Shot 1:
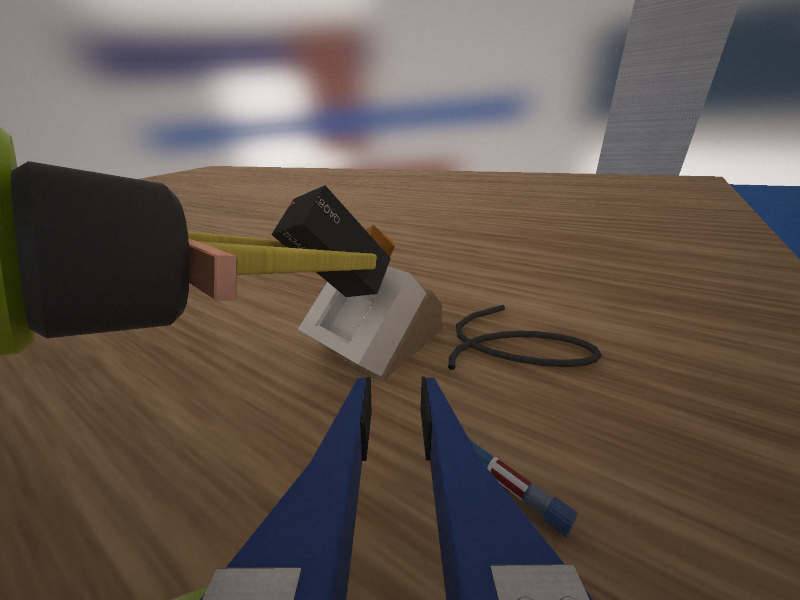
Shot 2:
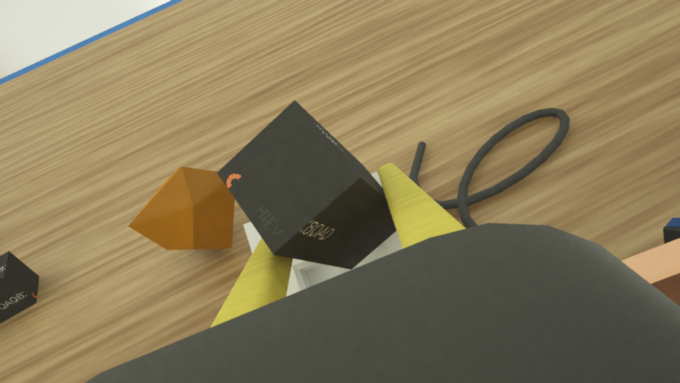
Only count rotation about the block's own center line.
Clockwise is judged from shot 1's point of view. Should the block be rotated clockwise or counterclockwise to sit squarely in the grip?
clockwise

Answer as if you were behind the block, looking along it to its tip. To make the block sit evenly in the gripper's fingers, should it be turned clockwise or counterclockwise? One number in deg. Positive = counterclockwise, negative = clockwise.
-17

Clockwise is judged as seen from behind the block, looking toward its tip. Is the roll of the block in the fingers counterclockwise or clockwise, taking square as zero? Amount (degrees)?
counterclockwise, 17 deg
